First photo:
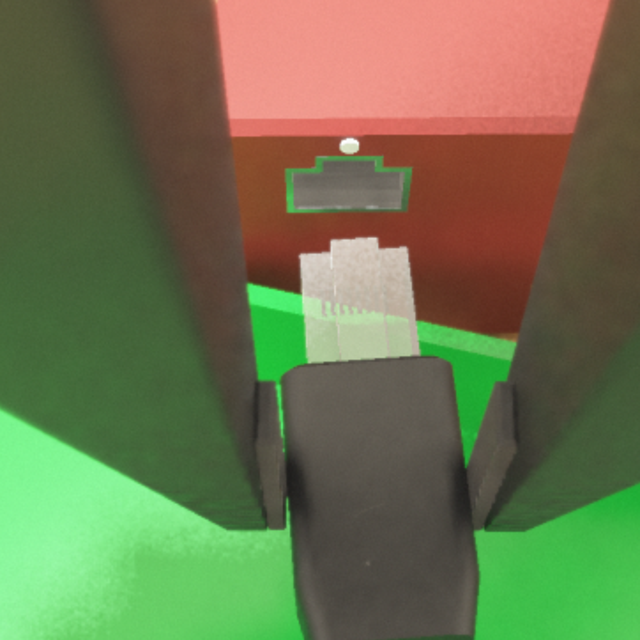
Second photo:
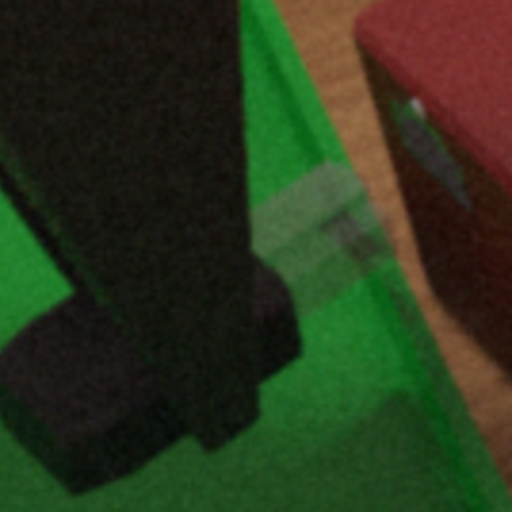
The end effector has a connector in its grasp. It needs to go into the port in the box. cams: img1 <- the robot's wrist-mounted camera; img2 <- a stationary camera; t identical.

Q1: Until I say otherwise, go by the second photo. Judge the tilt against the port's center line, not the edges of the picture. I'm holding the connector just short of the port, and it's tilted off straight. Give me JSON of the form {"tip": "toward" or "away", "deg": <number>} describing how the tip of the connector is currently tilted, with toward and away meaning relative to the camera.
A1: {"tip": "away", "deg": 6}

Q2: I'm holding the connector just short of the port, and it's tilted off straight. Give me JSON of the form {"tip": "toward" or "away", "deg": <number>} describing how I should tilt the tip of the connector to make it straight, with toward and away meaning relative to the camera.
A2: {"tip": "toward", "deg": 6}

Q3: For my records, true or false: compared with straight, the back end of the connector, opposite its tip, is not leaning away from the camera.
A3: True
